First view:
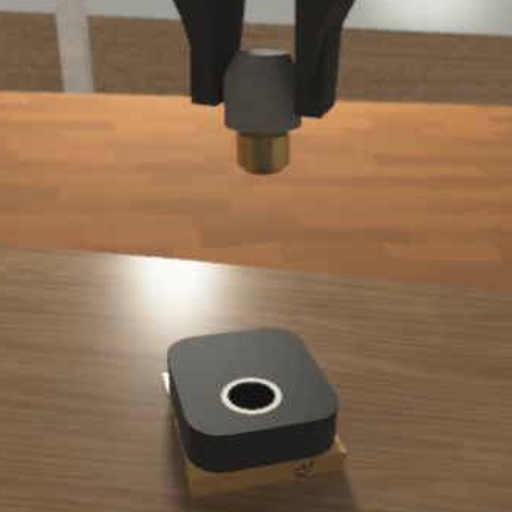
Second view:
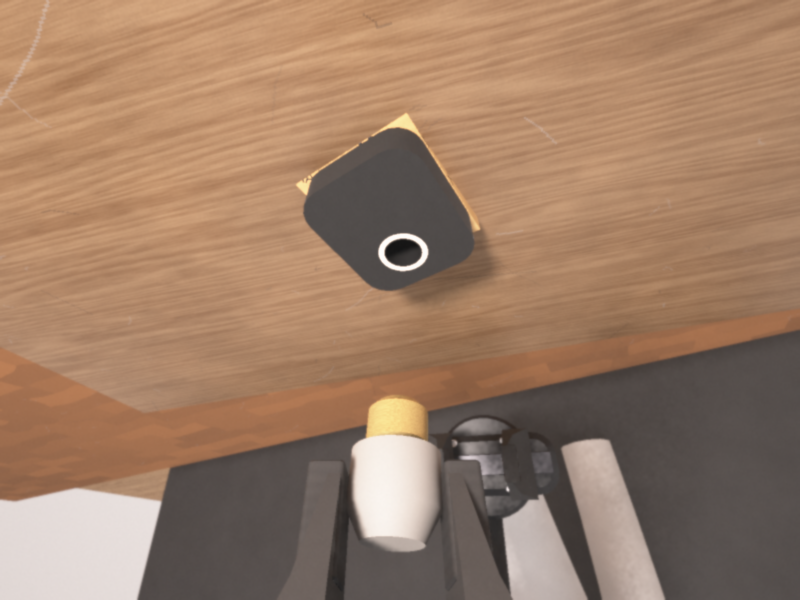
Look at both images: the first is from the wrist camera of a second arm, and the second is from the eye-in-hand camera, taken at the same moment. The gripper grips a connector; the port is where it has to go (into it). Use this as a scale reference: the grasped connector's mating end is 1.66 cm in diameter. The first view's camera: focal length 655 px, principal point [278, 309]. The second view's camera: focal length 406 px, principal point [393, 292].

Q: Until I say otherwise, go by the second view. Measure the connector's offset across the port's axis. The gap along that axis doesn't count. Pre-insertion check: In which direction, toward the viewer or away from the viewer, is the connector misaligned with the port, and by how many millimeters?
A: Toward the viewer, 12.2 mm

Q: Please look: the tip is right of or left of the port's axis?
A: left

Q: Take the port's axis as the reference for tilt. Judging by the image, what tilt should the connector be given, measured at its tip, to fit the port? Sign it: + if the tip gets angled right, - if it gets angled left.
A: -2.3°

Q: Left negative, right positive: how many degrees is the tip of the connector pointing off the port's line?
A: 2.3°

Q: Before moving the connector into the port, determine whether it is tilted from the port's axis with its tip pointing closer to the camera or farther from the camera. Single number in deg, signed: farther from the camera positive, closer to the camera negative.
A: 0.6

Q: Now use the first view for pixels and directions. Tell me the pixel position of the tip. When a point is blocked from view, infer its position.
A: [263, 169]

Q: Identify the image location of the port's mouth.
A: [251, 395]

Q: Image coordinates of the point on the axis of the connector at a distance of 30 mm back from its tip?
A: [262, 68]

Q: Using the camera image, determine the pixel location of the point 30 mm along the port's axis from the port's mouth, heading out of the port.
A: [253, 322]

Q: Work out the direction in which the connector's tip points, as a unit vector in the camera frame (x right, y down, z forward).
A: [-0.01, 0.89, 0.46]

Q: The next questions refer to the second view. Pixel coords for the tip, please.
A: [398, 405]

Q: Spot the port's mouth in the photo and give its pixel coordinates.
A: [403, 252]

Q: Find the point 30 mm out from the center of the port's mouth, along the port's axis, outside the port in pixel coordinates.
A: [403, 304]

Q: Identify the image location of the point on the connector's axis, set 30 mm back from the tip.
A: [393, 521]

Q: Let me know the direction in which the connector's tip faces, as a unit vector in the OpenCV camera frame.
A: [0.05, -0.73, 0.68]

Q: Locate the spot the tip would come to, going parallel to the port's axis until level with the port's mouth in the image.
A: [399, 231]

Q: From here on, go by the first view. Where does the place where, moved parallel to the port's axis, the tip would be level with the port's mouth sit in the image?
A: [256, 375]
